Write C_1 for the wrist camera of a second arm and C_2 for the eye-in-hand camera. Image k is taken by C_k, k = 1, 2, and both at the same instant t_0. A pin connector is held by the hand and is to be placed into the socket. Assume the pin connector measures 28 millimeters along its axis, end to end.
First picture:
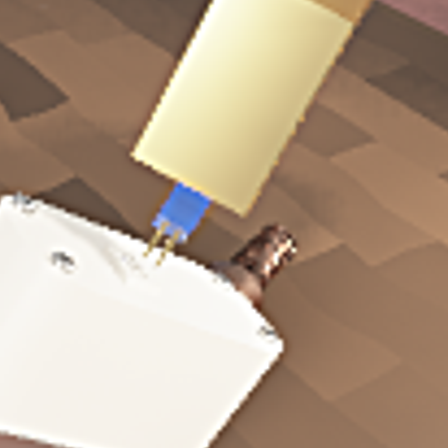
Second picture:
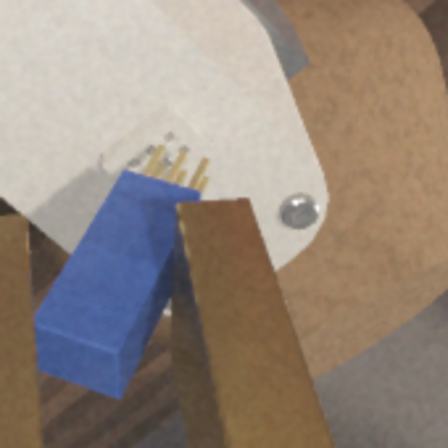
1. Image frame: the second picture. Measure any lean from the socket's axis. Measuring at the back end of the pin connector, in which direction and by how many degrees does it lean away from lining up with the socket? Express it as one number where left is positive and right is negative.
+29°
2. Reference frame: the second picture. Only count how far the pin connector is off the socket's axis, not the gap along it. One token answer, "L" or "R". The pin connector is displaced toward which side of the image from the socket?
R
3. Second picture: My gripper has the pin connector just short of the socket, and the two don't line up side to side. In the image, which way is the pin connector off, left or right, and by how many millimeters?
Right, 3 mm
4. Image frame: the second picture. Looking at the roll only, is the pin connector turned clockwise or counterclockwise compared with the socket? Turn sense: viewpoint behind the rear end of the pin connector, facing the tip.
clockwise
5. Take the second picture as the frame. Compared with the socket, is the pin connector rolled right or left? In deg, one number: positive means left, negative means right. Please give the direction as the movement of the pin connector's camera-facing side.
-40
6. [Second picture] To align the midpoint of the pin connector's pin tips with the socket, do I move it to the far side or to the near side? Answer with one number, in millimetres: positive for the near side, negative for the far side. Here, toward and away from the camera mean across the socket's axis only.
-1
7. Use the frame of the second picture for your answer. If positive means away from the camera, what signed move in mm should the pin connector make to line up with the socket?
+1 mm
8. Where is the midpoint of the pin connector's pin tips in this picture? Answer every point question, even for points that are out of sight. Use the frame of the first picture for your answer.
(151, 259)
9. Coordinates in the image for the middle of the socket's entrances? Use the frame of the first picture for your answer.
(133, 265)
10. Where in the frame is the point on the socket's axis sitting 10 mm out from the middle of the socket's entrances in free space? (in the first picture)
(166, 219)
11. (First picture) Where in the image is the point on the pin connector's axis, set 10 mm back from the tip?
(182, 210)
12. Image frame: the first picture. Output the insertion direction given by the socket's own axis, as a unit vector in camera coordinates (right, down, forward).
[-0.53, 0.79, 0.31]
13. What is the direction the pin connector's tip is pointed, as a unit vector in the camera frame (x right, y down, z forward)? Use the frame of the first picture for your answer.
[-0.53, 0.83, -0.20]
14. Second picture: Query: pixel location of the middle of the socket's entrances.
(158, 158)
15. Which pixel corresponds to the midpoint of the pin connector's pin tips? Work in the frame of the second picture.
(184, 163)
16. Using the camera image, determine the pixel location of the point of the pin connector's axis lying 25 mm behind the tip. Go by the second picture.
(90, 333)
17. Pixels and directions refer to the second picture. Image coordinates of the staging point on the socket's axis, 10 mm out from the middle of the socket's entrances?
(173, 220)
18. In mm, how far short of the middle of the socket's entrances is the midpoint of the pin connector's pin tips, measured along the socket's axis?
3 mm
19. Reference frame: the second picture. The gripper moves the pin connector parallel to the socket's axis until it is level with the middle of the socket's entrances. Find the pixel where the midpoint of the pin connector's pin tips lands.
(178, 143)
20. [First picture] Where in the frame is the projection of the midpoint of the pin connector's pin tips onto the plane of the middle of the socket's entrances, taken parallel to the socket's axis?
(140, 275)
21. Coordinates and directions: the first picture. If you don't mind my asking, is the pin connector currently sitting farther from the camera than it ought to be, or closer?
closer
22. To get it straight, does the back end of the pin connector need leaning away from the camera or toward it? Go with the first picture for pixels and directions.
Toward the camera
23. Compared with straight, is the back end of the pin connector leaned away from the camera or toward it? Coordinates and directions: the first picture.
Away from the camera
